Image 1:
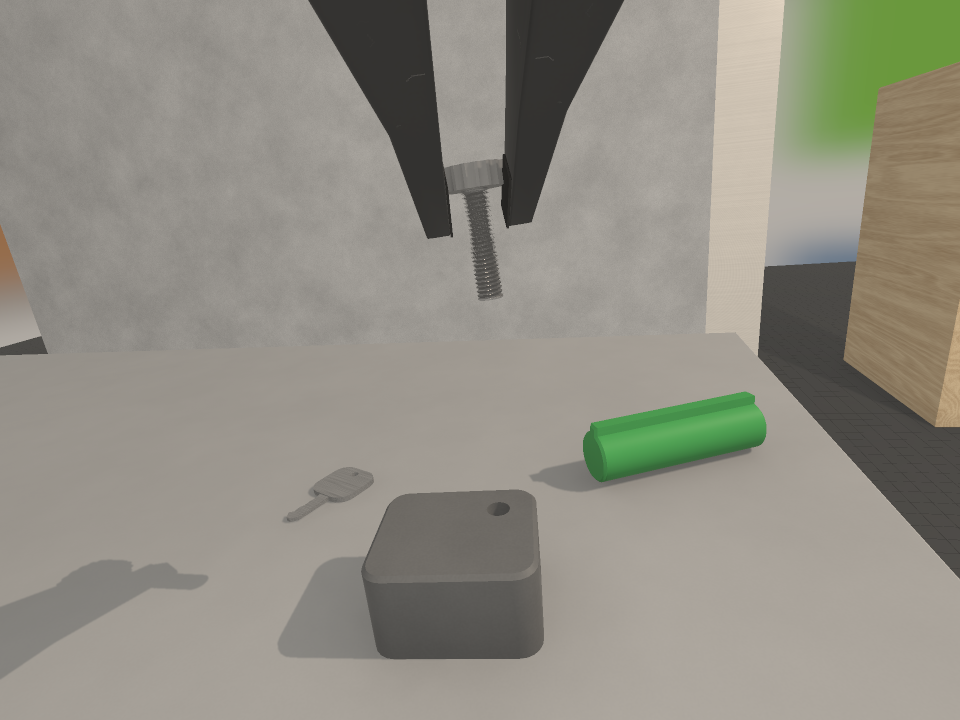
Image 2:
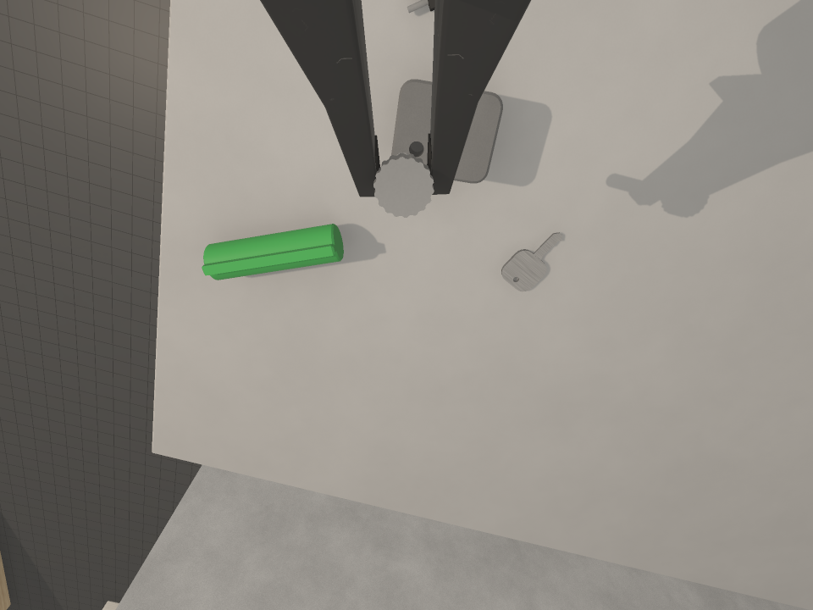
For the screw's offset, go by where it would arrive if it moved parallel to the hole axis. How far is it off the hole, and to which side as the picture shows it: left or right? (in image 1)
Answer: 3.8 mm to the right
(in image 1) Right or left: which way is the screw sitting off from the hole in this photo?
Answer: right
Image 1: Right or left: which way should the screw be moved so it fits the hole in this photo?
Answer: left
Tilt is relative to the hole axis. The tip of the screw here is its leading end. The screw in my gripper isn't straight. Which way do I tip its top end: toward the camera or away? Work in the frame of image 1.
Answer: Toward the camera.
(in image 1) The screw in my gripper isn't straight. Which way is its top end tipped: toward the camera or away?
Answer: Away from the camera.
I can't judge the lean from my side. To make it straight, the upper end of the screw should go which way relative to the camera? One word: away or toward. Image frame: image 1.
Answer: toward
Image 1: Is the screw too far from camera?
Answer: No
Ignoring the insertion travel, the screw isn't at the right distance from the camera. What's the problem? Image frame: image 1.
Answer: It's too close to the camera.
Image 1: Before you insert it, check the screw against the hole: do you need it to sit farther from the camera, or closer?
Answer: Farther
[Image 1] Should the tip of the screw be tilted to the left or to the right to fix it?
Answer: The tip should be tilted to the left.
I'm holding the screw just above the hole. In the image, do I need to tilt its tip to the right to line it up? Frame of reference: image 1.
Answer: No
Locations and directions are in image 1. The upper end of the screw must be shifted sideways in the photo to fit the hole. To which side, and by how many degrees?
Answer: Right, 3°
